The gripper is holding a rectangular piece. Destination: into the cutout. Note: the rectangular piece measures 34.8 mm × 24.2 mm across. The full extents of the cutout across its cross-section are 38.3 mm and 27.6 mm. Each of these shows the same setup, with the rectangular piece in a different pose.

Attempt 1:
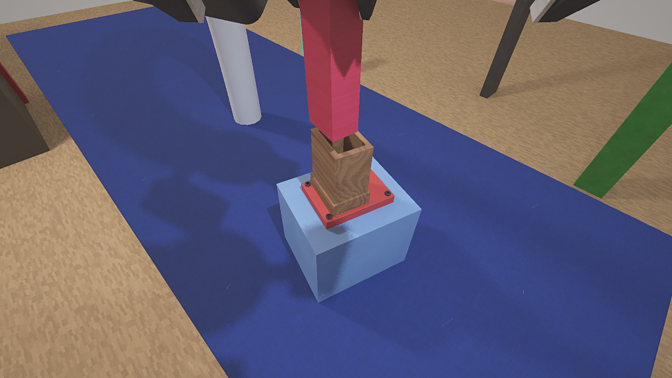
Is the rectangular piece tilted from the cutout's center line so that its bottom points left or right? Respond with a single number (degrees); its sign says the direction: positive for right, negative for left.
2
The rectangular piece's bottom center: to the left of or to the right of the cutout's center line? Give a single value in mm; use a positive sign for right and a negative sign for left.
-7.4
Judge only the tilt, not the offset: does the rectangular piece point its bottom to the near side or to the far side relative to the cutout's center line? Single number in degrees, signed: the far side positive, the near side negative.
1
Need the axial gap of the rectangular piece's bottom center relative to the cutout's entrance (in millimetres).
19.5

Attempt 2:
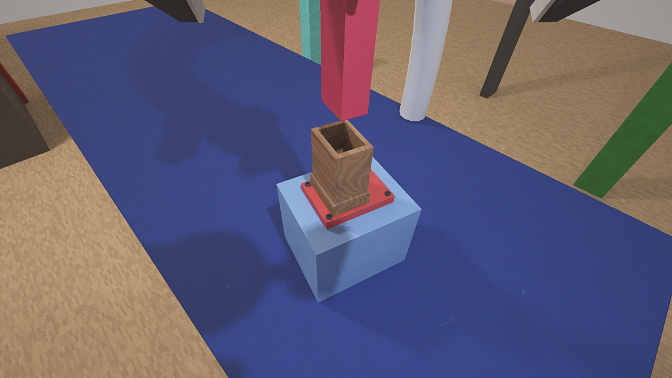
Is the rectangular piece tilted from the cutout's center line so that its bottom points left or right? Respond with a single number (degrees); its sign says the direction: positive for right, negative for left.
0
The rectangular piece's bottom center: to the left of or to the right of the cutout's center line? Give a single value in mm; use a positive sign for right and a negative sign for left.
0.9
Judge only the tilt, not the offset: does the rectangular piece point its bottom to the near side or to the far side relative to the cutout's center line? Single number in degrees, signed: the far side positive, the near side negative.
0
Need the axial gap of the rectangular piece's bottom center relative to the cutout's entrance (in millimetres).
29.6

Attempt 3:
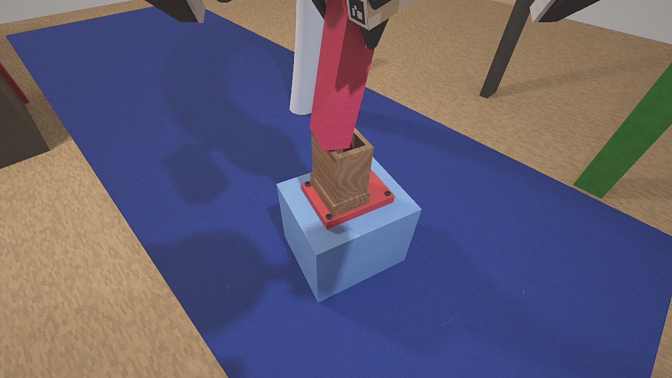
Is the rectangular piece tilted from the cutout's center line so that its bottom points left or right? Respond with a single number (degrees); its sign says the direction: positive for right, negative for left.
-9
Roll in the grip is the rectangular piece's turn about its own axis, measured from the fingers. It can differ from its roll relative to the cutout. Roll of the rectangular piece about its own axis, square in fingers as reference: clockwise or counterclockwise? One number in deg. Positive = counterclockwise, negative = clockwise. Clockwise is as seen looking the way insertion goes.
-16
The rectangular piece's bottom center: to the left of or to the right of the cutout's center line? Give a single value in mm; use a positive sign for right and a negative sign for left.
-11.1
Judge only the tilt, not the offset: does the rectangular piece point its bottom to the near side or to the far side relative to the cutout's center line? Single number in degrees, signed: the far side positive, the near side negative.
-2
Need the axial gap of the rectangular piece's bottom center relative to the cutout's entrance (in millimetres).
3.3

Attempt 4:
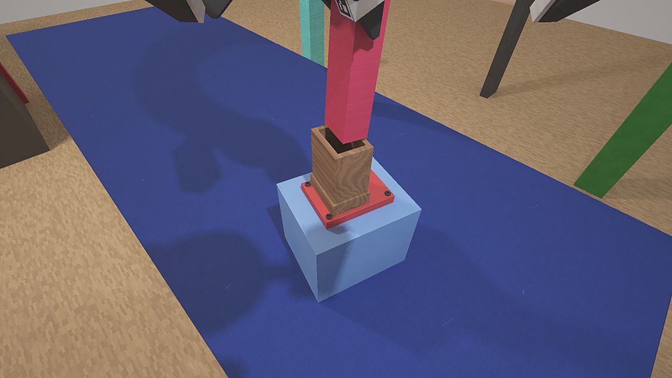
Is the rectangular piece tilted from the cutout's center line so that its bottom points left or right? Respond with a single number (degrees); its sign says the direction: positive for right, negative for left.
-3
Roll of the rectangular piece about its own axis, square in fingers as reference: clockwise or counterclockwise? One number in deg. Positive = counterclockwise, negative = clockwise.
0
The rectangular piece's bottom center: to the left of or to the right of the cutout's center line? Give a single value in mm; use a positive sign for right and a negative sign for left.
3.1
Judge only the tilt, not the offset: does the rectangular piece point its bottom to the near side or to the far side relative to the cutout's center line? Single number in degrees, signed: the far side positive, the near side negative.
-2
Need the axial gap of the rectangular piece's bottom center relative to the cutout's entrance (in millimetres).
3.4

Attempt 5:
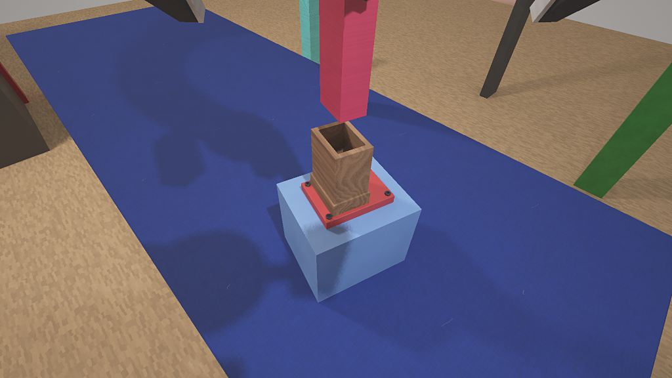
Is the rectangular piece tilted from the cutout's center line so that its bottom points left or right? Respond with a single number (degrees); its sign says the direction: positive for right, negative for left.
0
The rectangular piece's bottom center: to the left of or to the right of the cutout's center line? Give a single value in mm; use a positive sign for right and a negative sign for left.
0.0
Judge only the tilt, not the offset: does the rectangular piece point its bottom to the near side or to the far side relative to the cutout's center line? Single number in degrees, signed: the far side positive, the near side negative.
0
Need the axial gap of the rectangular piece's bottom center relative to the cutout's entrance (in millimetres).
28.2

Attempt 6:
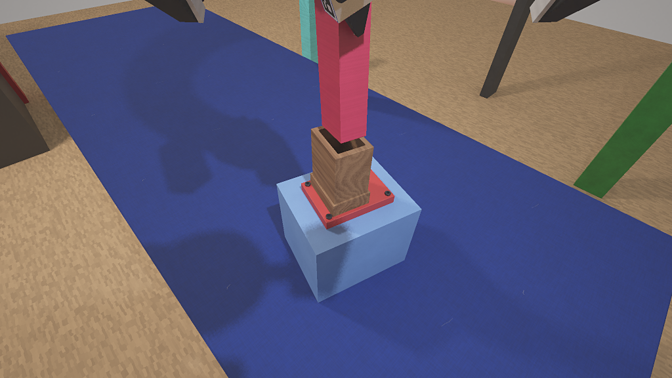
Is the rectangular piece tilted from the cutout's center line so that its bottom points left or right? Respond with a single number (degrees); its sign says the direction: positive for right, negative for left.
3
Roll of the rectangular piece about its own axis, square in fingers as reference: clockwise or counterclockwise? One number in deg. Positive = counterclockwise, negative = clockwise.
0
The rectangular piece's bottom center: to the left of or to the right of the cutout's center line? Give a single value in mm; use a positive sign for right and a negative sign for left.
1.5
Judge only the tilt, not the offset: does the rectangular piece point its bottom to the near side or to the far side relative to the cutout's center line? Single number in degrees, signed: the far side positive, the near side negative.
-5
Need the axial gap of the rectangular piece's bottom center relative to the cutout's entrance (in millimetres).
8.8

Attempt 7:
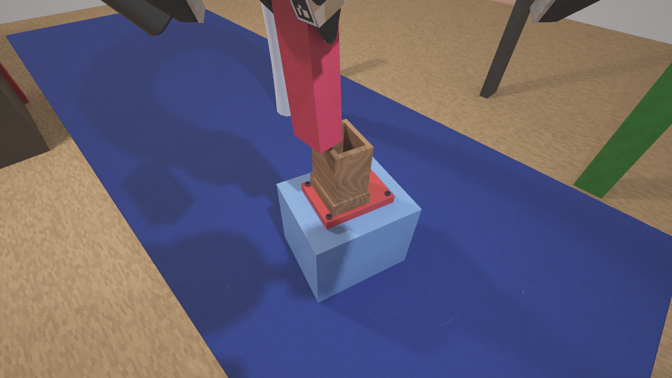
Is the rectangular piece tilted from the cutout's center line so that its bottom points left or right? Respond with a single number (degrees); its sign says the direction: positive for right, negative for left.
4
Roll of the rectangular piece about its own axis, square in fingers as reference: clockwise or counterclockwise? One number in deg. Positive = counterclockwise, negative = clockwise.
-2
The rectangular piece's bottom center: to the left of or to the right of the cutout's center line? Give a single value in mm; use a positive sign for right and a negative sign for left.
-20.4
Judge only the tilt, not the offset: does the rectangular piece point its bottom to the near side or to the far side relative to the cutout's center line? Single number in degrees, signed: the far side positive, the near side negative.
1
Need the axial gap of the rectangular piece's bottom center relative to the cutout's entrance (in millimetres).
7.2

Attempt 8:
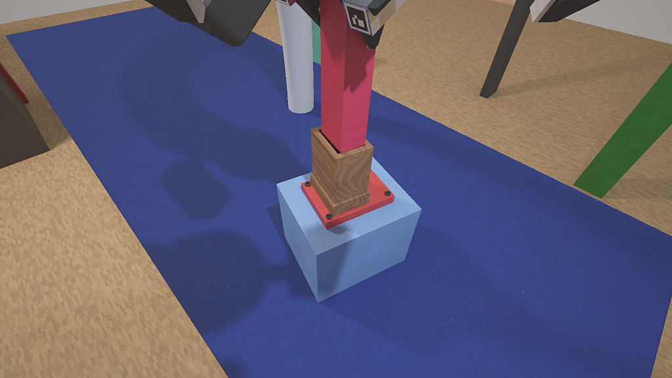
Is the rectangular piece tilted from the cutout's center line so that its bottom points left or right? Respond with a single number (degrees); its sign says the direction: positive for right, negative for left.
0
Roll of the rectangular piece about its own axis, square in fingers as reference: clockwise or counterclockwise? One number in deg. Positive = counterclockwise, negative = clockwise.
-15
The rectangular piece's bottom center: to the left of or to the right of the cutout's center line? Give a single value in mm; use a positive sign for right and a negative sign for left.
1.2
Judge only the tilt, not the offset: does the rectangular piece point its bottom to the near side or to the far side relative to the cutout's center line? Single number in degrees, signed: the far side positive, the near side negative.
0
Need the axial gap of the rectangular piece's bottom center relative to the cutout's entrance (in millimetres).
0.1
